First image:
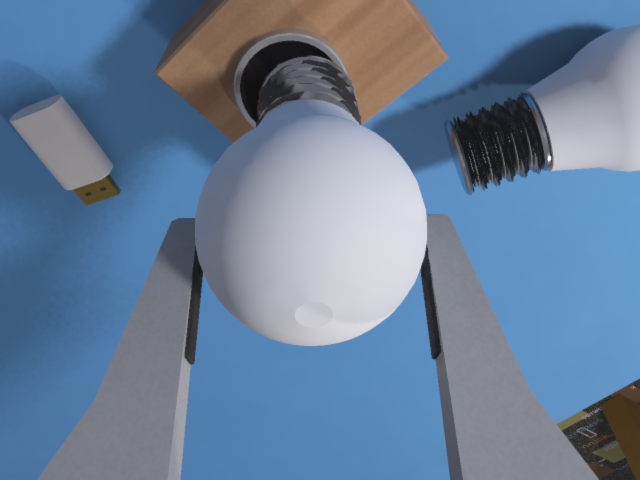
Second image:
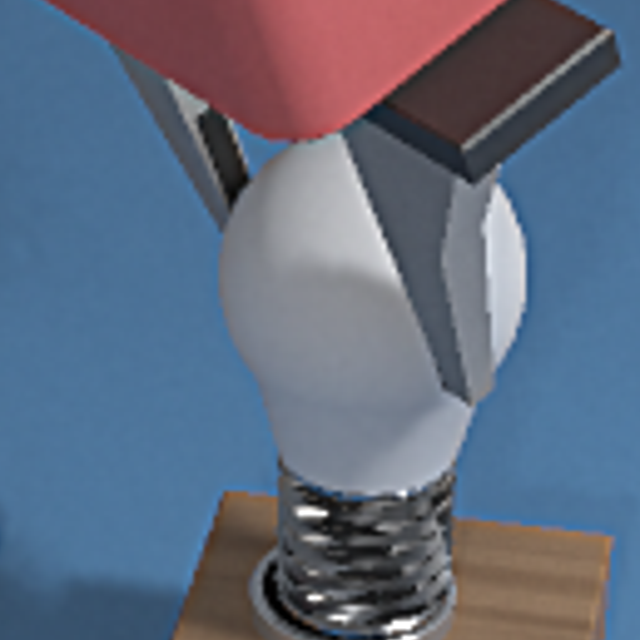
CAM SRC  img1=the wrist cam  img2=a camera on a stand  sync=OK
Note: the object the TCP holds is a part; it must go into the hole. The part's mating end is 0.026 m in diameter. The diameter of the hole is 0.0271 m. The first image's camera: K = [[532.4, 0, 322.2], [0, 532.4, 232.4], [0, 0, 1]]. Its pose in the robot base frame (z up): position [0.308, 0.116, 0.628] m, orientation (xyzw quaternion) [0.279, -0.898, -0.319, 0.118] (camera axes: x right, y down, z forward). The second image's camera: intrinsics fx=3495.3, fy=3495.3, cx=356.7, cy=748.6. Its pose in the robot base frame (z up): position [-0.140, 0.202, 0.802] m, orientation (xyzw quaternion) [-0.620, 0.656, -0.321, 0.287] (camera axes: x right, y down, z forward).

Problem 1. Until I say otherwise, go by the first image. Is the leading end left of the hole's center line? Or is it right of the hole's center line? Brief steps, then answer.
Leading end at (307, 101), hole at (291, 91)
Gap along the axis ≈ 2.4 mm
Pushed straight in, it lands at (307, 96)
Its miss has a component of 16.2 px right
Scale that way ≈ 3.77 px/mm
Offset = 16.2 / 3.77 = 4.3 mm
So: right

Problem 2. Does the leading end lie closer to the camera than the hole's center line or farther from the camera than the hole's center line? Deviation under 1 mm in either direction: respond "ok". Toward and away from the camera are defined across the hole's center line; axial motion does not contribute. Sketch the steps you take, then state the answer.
The first image: leading end at (307, 101), hole at (291, 91)
The second image: leading end at (363, 590), hole at (353, 585)
Let g be the gap along the axis, d the offset away from the first image's camera, and s the offset to the right in the first image
s ≈ 4.3 mm
In the first image it looks 2.2 mm out along the axis: 0.42 g + 0.91 d - 0.03 s = 2.2
In the second image it looks -0.6 mm out along the axis: 0.81 g - 0.37 d - 0.46 s = -0.6
Solving: g = 2.4 mm, d = 1.5 mm
So: farther

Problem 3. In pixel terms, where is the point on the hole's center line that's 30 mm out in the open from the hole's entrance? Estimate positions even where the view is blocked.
(290, 150)

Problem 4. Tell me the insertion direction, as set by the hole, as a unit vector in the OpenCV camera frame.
[-0.03, -0.64, 0.77]

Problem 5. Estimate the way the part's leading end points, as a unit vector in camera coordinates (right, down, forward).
[-0.03, -0.64, 0.77]

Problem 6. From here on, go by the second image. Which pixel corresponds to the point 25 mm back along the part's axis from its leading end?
(367, 448)

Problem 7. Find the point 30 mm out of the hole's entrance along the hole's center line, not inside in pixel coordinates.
(357, 416)

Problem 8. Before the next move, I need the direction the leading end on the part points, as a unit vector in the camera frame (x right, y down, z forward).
[-0.02, 0.78, 0.63]

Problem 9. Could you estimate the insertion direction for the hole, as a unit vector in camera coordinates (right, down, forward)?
[-0.02, 0.78, 0.63]

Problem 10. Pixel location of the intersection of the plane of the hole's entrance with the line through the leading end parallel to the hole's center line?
(362, 603)

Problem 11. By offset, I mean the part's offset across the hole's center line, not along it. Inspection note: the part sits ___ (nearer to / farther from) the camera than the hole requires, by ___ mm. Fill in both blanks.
Nearer to, 4.3 mm

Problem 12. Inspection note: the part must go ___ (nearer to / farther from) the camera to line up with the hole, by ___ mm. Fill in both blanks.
Farther from, 4.3 mm
